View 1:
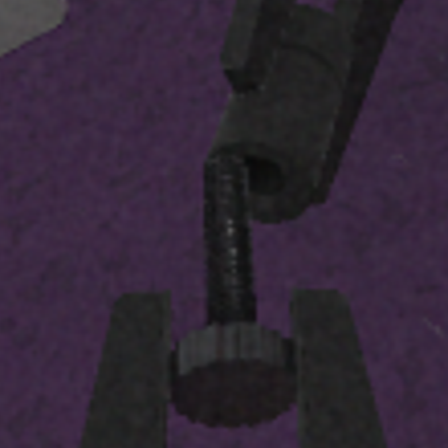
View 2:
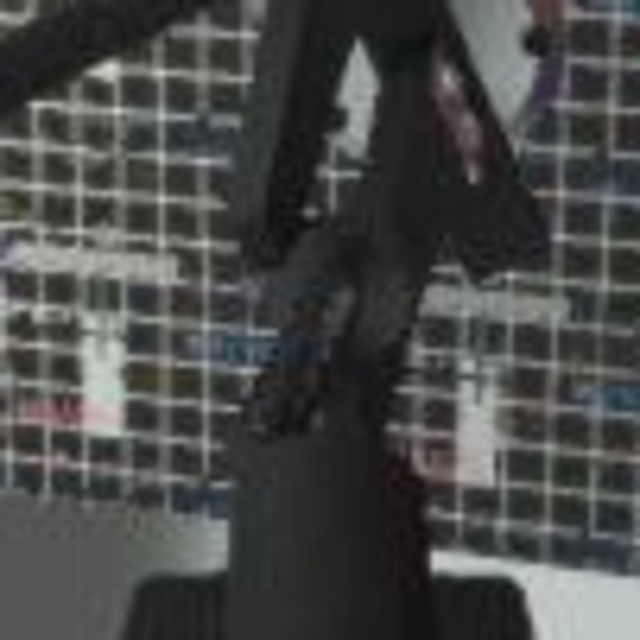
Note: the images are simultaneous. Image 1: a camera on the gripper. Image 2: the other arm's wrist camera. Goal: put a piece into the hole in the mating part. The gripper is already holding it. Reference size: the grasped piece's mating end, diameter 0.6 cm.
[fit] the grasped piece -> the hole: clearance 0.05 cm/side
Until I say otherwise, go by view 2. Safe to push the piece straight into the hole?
Not yet. Swing the piece's rear end 13° to the left and 12° toward the viewer, pivoting on its tip. Shift the piece 5.7 mm to the right and 1.2 mm away from the viewer. Then guide it straight in.
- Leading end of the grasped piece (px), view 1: (225, 169)
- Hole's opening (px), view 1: (257, 183)
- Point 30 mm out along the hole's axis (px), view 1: (195, 370)
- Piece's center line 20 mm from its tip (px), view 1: (230, 305)
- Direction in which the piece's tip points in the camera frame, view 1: [-0.04, -0.61, 0.79]
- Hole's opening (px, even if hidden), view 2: (328, 499)
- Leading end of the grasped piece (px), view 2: (257, 457)
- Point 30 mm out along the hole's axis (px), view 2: (329, 253)
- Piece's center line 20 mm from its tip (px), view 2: (315, 333)
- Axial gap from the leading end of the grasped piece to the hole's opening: 3.2 mm
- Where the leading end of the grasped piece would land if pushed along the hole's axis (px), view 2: (256, 487)
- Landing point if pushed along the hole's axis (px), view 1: (231, 153)
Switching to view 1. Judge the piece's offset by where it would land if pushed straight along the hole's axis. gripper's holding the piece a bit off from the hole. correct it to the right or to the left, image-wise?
to the right
